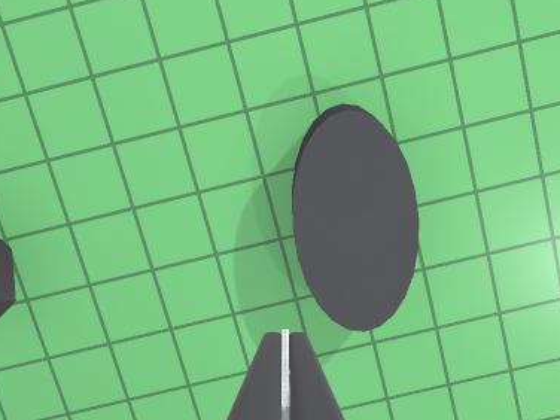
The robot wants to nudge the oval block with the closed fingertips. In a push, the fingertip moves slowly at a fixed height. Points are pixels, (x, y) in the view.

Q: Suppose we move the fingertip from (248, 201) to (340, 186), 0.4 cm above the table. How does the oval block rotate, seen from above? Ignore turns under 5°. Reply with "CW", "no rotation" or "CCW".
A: CW
